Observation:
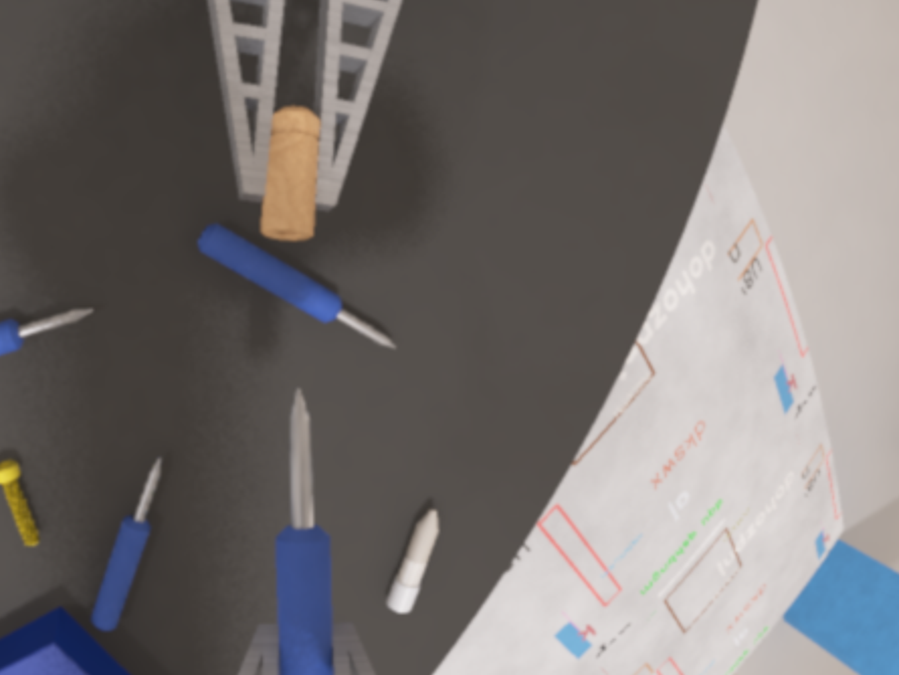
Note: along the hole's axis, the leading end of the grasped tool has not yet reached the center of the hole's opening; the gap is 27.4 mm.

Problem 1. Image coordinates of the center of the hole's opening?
[286, 234]
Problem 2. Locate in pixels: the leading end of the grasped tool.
[298, 389]
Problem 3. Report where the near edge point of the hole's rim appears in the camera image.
[286, 231]
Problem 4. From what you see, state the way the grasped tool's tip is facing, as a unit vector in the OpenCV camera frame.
[-0.03, -0.99, 0.11]
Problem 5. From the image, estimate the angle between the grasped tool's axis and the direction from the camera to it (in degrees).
88
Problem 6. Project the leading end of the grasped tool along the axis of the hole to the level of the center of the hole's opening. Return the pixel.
[308, 235]
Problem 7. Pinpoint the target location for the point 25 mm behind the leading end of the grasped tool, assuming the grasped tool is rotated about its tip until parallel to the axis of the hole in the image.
[289, 528]
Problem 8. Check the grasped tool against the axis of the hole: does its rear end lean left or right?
Right
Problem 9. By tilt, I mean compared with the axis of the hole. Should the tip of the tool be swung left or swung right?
It should be swung right.
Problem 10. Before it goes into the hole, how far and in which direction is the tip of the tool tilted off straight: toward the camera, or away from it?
3° away from the camera
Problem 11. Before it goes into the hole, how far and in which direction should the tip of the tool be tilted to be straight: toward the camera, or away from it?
3° toward the camera
